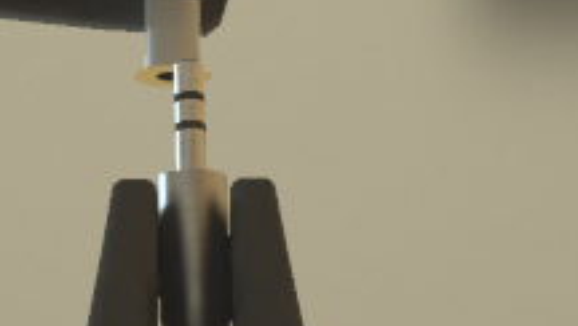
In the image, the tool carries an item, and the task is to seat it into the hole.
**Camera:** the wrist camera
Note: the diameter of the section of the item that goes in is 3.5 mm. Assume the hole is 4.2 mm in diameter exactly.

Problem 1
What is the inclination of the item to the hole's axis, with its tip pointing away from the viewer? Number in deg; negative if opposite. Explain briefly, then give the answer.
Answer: If it were straight, the item would be seen about 73° from end-on
It's seen about 70° from end-on
Its rear end leans 73 - 70 = 3° toward the viewer, so its tip points away from the viewer
=> 3
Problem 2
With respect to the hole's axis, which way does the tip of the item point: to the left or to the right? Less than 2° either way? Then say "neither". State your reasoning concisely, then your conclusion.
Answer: Tip at (188, 62)
20 mm back along its center line: (193, 231)
If it were straight, that would be at (189, 234)
The difference has a component of 3.6 px to the right
At about 8.95 px/mm, that's 3.6 / 8.95 = 0.4 mm
Its rear end leans asin(0.4 / 20) = 1° that way, so its tip points to the left
=> neither
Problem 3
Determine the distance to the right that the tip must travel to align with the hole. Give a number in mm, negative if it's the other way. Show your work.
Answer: Tip at (188, 62), hole at (172, 76)
Gap along the axis ≈ 0.2 mm
Pushed straight in, it lands at (188, 60)
Its miss has a component of 15.6 px to the right
Scale that way ≈ 8.24 px/mm
Offset = 15.6 / 8.24 = 1.9 mm
=> -1.9
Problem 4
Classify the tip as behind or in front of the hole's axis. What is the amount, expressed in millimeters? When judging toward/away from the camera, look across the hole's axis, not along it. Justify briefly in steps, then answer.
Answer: Tip at (188, 62), hole at (172, 76)
Gap along the axis ≈ 0.2 mm
Pushed straight in, it lands at (188, 60)
Its miss has a component of 15.9 px toward the viewer
Scale that way ≈ 2.43 px/mm
Offset = 15.9 / 2.43 = 6.5 mm
=> In front, 6.5 mm
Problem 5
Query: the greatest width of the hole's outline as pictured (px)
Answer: 34 px
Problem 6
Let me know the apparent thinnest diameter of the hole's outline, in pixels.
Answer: 10 px
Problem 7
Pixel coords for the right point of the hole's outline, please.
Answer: (189, 76)
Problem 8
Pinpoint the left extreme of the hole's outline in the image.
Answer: (155, 76)
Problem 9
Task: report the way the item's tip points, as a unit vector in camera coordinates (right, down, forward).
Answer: [-0.03, -0.87, 0.49]
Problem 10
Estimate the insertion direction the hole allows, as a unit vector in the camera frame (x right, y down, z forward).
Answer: [-0.01, -0.90, 0.44]
